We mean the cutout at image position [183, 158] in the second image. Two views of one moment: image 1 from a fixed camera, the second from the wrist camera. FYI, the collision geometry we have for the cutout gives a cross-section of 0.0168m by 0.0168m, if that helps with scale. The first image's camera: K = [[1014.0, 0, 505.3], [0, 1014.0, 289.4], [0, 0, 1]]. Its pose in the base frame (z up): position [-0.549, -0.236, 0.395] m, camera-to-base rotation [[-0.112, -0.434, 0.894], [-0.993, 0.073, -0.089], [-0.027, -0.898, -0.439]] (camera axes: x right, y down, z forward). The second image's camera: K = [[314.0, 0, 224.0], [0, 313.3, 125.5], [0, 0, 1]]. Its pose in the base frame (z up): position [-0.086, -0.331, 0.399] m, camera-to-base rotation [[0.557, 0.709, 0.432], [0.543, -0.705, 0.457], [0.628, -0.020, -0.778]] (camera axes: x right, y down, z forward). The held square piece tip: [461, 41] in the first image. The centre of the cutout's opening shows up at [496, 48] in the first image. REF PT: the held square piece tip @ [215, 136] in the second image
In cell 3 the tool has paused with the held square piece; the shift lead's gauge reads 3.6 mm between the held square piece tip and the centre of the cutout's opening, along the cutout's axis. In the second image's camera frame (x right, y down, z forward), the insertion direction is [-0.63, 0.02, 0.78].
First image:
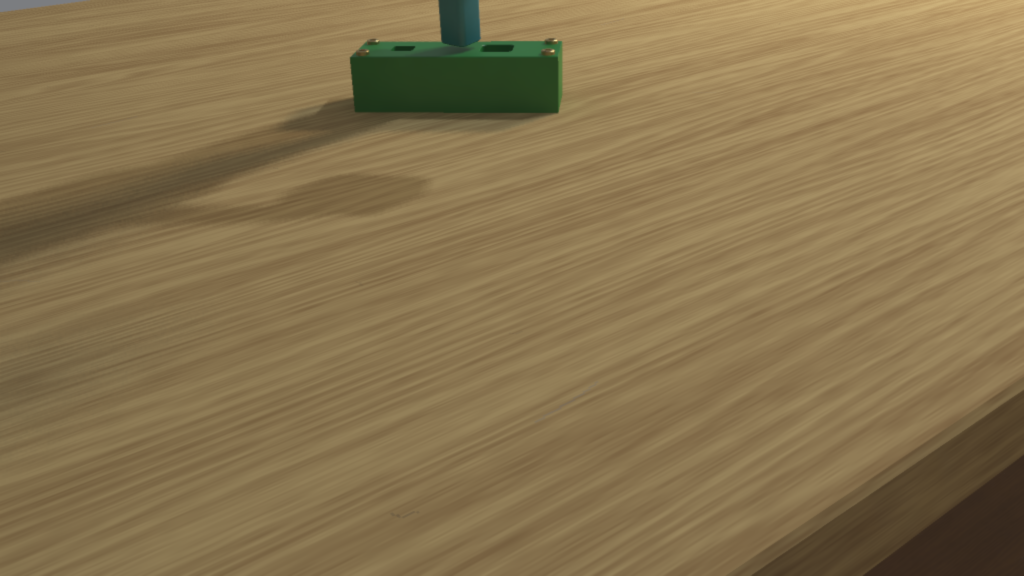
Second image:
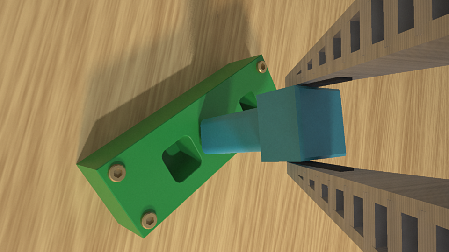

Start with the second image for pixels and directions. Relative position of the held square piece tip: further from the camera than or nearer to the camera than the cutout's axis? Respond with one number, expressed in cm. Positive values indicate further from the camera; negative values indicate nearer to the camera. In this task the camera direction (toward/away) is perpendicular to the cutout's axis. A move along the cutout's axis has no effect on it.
1.46
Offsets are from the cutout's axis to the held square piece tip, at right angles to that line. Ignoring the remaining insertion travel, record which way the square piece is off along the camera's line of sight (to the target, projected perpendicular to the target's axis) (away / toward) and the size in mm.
Away, 14.6 mm
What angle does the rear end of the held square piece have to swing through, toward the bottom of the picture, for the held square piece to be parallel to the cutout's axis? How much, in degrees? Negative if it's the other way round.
4
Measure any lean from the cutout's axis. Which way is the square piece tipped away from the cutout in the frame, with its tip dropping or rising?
dropping
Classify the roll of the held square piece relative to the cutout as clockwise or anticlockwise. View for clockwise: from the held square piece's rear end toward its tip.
Clockwise
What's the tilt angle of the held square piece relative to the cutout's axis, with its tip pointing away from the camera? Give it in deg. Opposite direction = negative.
3
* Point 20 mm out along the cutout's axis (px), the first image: [495, 8]
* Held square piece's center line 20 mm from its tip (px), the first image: [458, 2]
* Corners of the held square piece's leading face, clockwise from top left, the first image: [440, 42], [459, 35], [481, 39], [463, 47]
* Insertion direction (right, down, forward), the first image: [0.03, 0.90, 0.44]
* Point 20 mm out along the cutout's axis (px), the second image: [209, 161]
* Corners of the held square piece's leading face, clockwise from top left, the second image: [200, 120], [226, 120], [229, 151], [202, 153]
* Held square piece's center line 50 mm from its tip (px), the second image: [297, 125]
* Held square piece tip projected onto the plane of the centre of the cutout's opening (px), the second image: [210, 136]
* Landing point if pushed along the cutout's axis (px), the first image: [461, 48]
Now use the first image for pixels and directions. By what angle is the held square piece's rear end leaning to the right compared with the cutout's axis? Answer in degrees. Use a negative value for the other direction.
-1
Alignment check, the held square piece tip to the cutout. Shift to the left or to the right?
Right
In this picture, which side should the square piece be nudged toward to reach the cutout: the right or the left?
It should be nudged toward the right.
